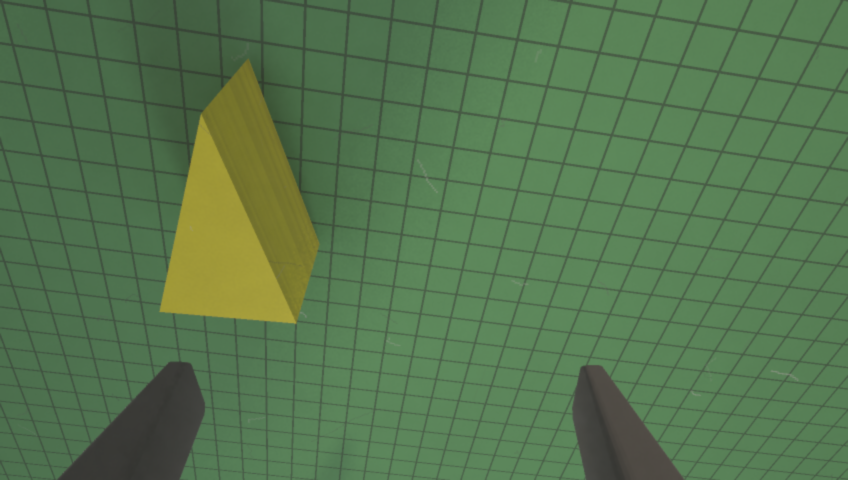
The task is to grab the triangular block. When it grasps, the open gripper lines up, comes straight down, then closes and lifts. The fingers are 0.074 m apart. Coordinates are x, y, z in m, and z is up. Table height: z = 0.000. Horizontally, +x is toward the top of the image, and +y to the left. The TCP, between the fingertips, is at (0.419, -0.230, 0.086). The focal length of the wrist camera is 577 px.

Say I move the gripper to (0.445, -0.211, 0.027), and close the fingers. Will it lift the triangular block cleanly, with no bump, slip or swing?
Yes.
